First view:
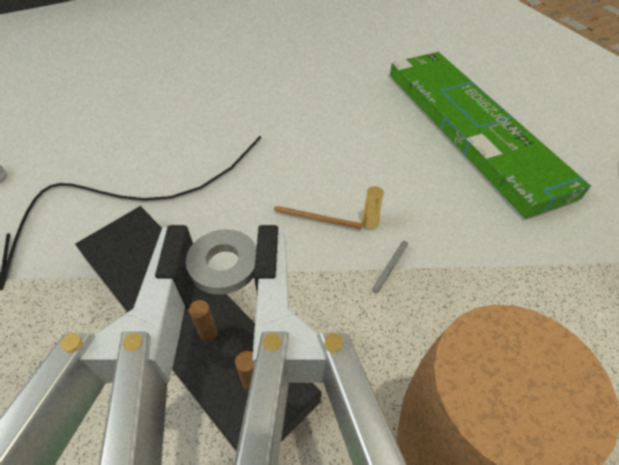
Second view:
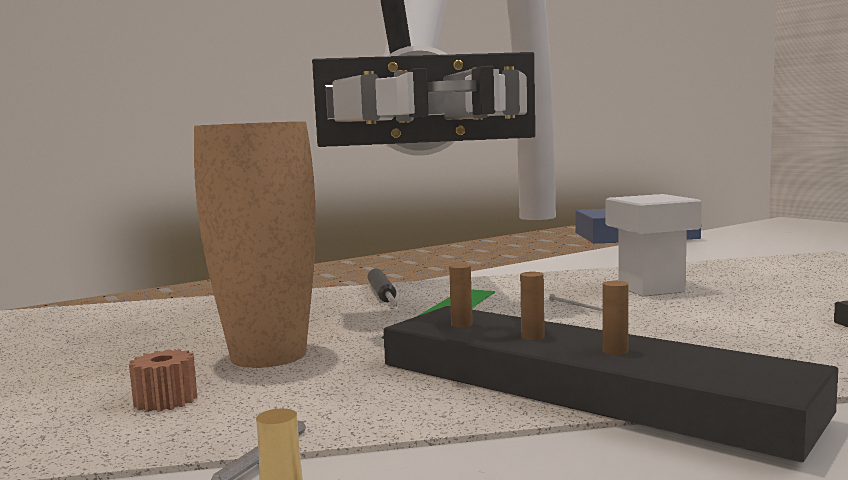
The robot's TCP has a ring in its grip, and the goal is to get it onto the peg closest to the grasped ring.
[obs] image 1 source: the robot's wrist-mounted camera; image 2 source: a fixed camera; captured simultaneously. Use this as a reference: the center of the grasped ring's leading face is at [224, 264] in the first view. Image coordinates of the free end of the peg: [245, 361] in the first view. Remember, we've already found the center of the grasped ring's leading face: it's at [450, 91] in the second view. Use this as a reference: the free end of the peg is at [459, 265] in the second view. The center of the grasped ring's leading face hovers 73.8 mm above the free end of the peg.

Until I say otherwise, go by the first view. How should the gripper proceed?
Move the ring 0.002 m left. Then slide it straight on.
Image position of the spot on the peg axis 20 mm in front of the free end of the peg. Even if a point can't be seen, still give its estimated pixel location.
[240, 341]
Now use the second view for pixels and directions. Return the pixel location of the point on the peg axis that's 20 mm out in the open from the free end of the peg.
[458, 220]
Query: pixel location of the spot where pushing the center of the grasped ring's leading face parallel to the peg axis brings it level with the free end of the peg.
[456, 266]
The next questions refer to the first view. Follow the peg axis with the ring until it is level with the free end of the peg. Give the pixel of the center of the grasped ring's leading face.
[249, 359]
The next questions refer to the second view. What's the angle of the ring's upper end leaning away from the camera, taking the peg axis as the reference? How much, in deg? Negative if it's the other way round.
0
